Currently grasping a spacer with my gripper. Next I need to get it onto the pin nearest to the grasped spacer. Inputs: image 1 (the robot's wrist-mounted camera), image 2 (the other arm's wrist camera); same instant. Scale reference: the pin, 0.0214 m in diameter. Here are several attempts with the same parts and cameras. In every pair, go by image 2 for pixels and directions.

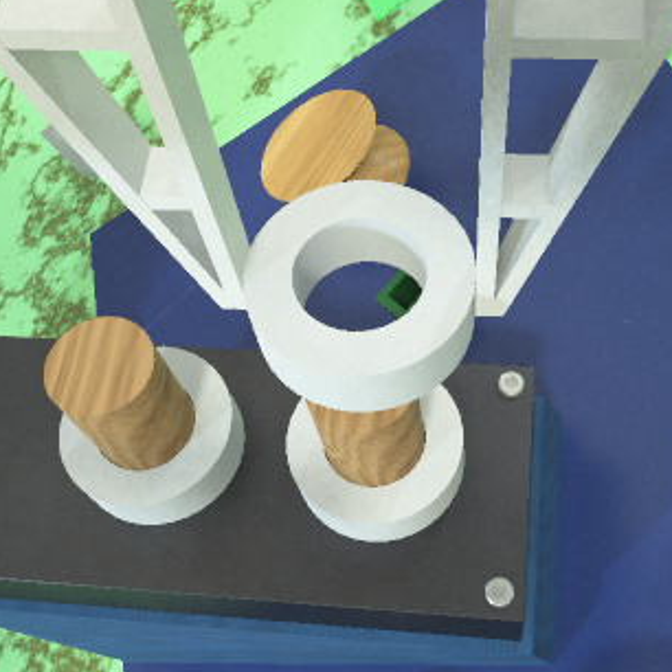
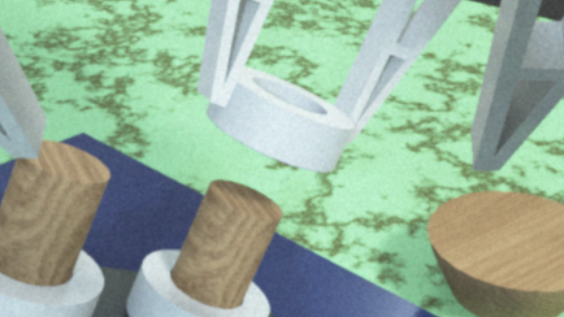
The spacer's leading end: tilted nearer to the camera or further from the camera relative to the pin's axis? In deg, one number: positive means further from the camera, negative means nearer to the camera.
-2
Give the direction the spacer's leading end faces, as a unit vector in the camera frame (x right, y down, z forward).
[-0.42, 0.87, 0.27]

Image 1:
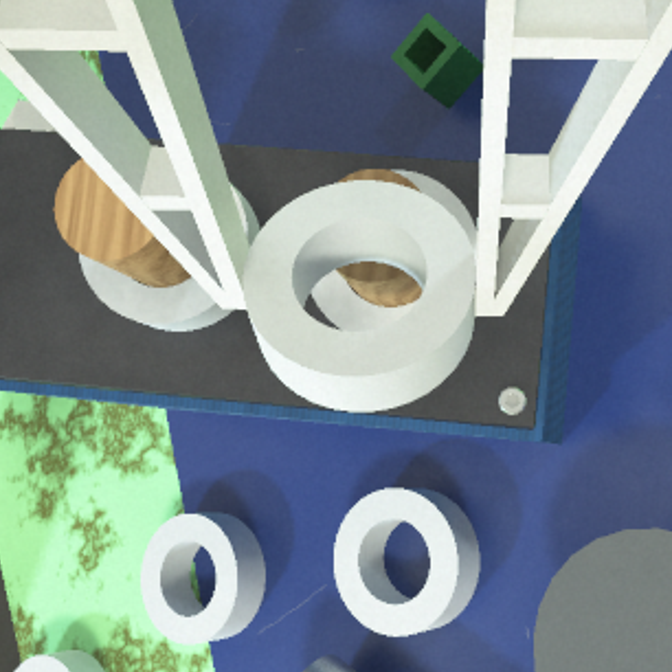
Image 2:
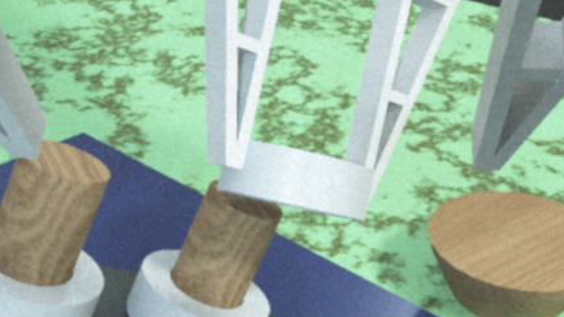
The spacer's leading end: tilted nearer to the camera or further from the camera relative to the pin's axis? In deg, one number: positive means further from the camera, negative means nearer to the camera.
-20
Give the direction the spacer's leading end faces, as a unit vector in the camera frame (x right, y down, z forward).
[-0.21, 0.98, -0.02]

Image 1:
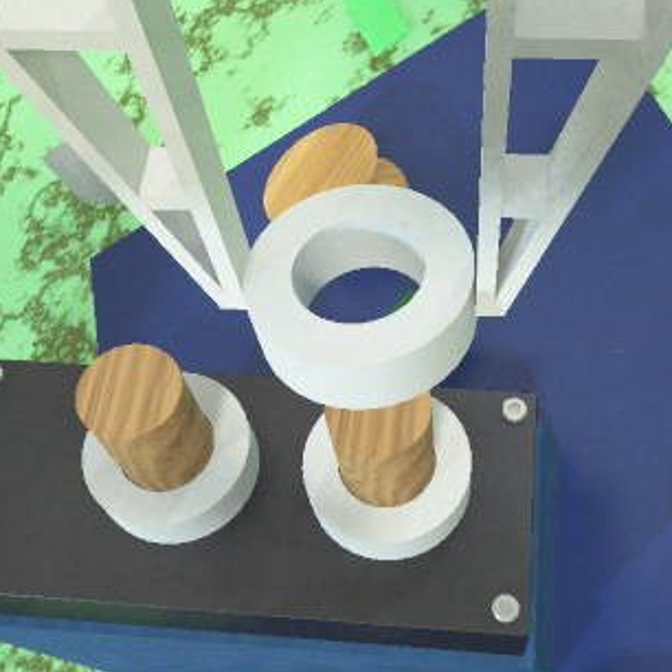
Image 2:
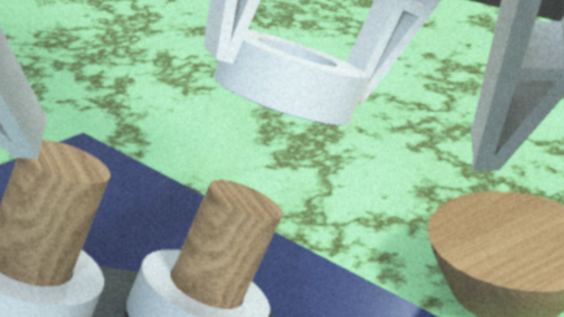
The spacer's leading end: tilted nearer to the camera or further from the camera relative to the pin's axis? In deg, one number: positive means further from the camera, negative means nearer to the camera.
-3
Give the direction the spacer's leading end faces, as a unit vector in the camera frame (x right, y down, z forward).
[-0.32, 0.91, 0.27]

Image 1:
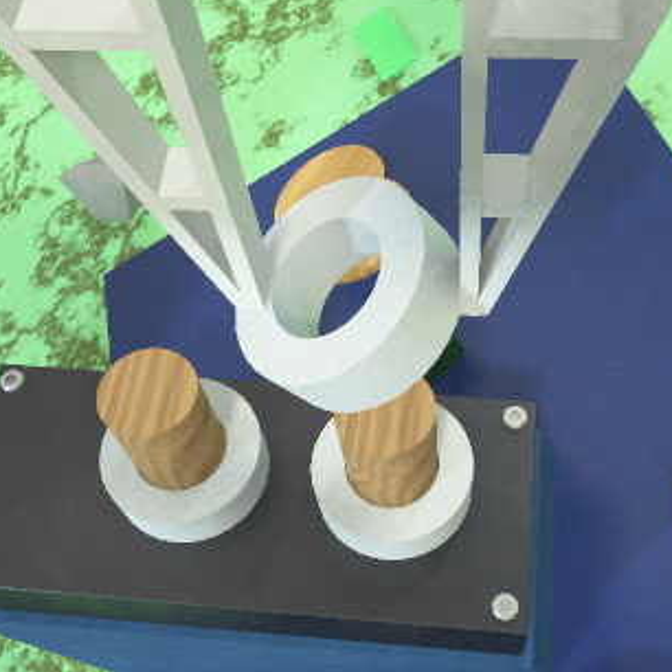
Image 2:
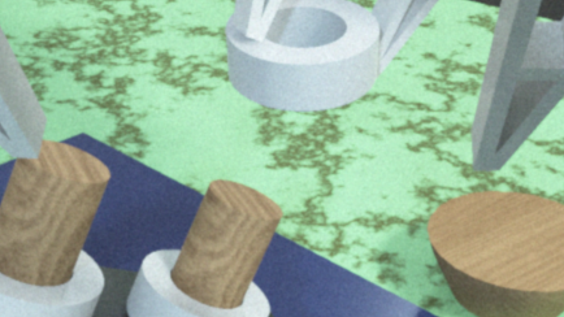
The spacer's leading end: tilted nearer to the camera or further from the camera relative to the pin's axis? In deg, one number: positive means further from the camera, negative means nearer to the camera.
22
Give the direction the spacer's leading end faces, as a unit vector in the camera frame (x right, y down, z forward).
[-0.01, 0.78, 0.62]

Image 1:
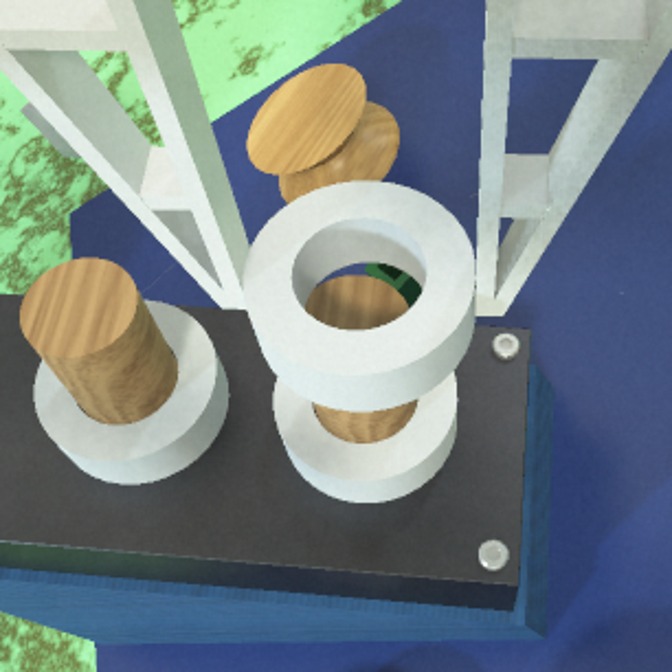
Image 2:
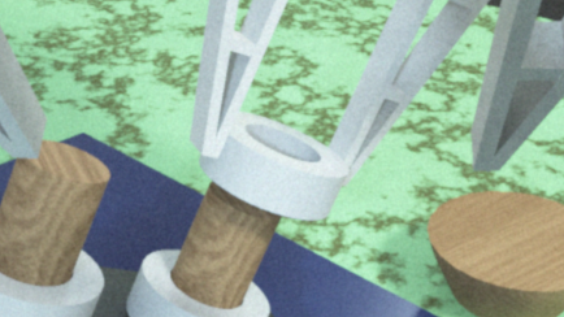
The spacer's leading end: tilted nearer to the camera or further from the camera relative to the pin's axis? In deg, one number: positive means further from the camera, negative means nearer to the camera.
0
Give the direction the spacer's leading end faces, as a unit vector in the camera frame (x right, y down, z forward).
[-0.40, 0.87, 0.30]

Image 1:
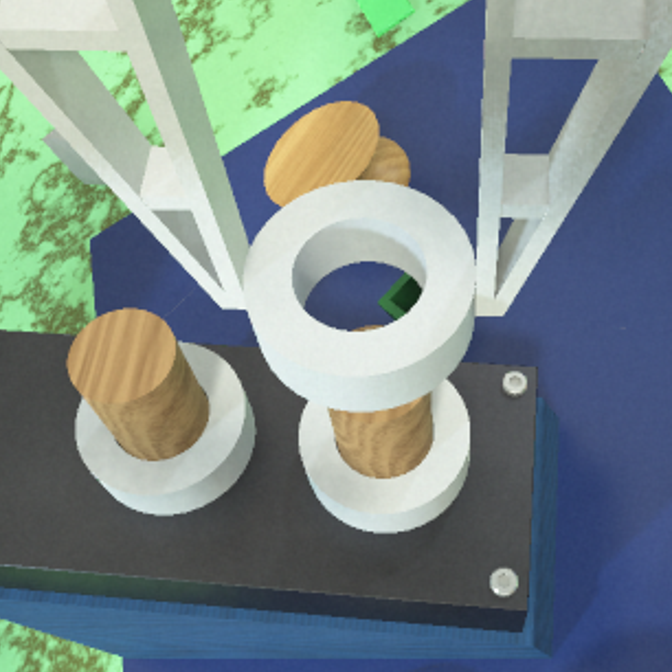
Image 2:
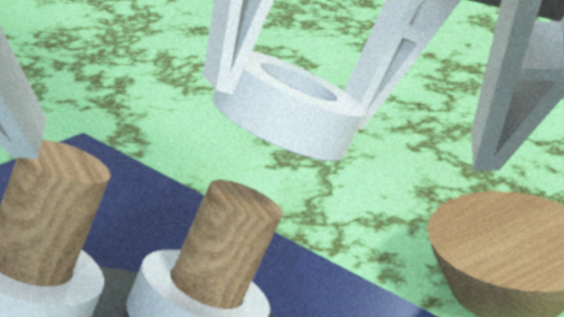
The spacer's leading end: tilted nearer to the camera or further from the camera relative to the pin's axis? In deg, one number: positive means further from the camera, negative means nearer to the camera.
0
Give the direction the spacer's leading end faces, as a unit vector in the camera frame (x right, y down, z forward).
[-0.41, 0.86, 0.31]
